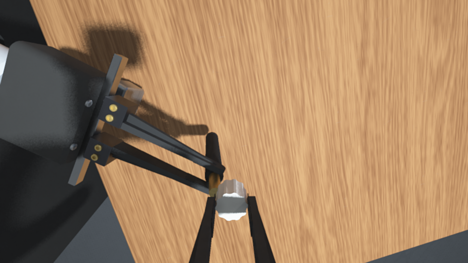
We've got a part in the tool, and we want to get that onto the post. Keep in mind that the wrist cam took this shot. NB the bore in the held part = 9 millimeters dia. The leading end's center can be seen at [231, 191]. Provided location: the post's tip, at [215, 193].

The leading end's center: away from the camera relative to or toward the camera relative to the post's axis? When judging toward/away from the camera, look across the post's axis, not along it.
toward
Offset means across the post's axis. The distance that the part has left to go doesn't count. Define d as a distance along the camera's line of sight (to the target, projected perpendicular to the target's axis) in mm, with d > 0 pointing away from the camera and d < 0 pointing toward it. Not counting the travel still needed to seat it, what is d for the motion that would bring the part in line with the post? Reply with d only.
3.4
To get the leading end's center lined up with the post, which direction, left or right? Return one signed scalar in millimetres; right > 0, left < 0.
-11.1
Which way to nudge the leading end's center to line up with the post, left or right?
left
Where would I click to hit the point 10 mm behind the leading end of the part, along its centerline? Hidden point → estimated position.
[231, 200]
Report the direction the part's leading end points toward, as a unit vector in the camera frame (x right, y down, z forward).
[-0.02, -0.29, 0.96]
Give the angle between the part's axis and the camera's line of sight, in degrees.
33
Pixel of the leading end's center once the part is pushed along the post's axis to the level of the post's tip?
[230, 186]
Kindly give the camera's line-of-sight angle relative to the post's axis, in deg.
33
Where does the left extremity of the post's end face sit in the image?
[209, 194]
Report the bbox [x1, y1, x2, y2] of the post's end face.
[208, 187, 221, 198]
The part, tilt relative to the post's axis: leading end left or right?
right
